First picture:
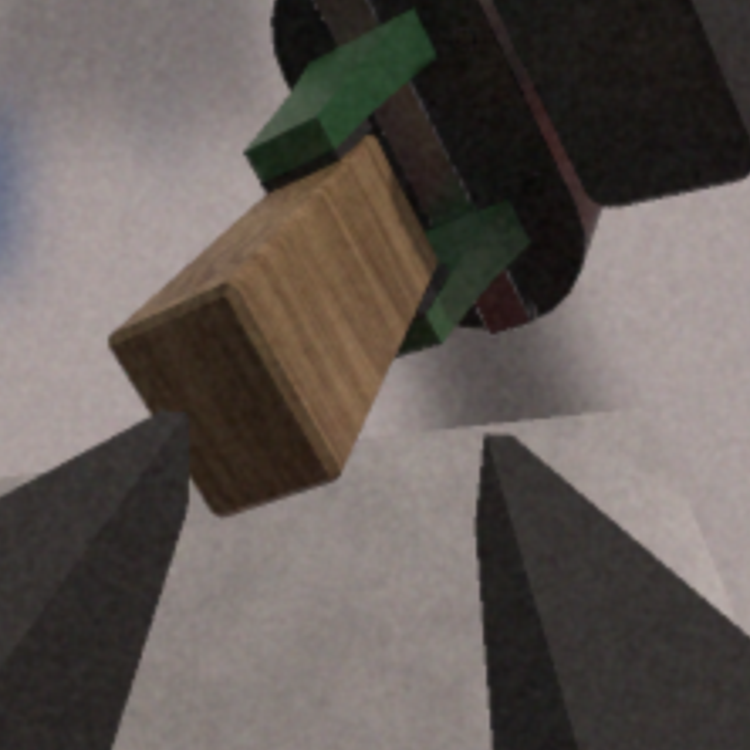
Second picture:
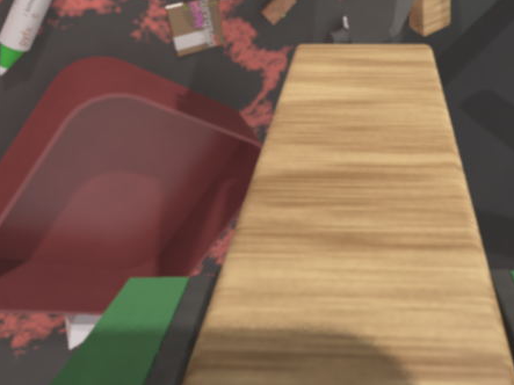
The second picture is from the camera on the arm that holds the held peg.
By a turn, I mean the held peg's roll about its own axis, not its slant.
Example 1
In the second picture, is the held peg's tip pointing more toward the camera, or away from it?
Away
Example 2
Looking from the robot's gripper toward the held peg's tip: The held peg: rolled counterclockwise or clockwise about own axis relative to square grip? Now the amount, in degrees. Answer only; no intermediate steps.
0°
